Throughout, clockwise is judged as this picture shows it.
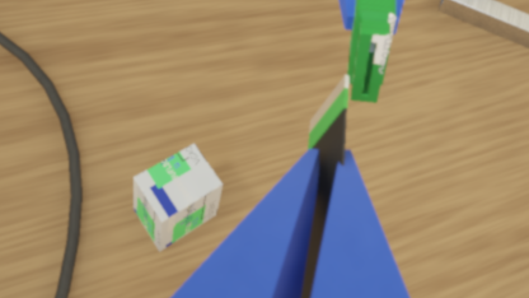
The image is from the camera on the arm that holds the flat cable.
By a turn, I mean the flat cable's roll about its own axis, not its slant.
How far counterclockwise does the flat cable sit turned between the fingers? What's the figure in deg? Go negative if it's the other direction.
-28
